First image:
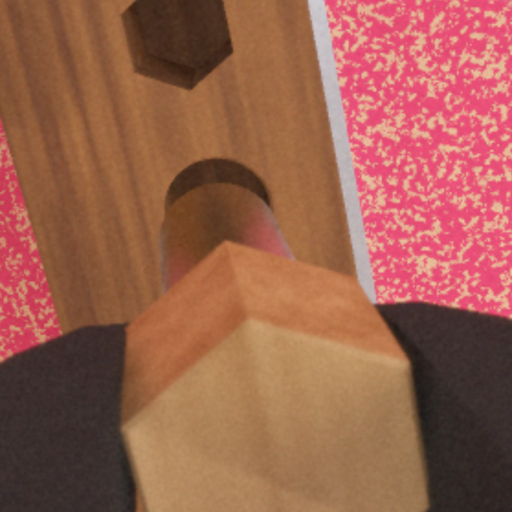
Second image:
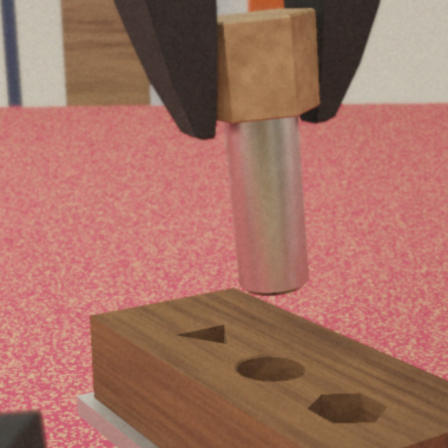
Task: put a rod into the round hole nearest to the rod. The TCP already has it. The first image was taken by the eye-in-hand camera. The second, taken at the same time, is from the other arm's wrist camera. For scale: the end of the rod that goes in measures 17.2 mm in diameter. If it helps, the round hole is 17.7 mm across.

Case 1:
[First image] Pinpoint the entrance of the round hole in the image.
(216, 210)

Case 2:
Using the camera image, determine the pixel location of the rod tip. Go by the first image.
(218, 238)

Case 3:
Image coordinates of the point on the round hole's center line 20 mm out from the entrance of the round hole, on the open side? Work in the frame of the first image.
(213, 250)

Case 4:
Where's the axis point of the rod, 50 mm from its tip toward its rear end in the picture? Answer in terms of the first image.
(262, 399)

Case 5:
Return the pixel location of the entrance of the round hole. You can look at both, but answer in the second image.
(271, 367)

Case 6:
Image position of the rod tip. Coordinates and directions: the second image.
(274, 285)

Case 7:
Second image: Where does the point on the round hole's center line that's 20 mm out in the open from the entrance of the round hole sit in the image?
(272, 292)

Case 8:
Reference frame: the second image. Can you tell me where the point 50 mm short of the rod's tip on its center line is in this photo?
(256, 76)

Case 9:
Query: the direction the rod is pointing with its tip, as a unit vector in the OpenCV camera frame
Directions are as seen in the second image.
[0.10, 0.92, 0.37]

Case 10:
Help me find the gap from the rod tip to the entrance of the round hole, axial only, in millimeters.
22.8 mm

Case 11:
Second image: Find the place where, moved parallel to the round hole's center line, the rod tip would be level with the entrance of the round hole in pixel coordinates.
(273, 371)

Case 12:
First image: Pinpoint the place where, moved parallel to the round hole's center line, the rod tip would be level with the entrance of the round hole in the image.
(221, 193)

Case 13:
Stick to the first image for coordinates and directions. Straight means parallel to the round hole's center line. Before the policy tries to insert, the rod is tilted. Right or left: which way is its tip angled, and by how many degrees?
Left, 6 degrees

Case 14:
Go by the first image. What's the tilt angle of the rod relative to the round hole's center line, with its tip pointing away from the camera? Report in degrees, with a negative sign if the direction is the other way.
1

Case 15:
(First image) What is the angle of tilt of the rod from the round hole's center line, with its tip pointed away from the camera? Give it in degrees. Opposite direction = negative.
1

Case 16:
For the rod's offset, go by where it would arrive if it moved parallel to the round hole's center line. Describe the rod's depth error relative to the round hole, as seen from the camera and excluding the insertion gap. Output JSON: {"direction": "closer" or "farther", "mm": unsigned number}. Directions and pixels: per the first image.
{"direction": "closer", "mm": 3.0}

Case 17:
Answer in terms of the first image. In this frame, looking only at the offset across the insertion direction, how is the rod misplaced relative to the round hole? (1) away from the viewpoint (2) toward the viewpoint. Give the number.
2
